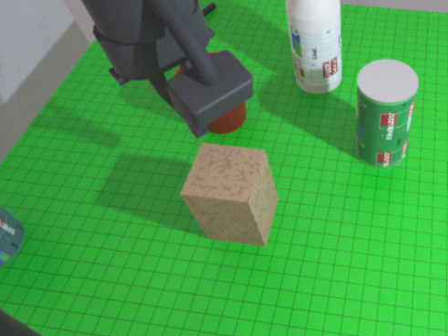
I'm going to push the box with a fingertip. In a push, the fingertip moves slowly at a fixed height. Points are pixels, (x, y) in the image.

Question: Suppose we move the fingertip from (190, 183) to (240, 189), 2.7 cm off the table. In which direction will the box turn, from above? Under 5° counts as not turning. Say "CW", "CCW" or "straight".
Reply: CW
